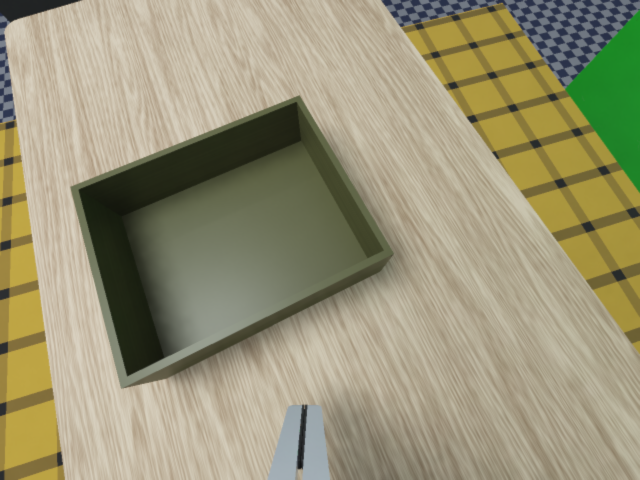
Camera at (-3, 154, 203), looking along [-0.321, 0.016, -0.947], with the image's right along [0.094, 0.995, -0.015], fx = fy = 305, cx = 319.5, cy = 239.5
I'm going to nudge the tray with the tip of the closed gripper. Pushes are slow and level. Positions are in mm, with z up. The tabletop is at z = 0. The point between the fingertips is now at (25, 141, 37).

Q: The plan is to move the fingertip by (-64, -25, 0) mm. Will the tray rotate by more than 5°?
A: No

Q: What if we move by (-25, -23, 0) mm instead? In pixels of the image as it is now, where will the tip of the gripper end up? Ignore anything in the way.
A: (256, 358)

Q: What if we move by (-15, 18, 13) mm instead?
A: (339, 374)

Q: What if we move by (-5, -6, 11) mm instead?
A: (289, 401)
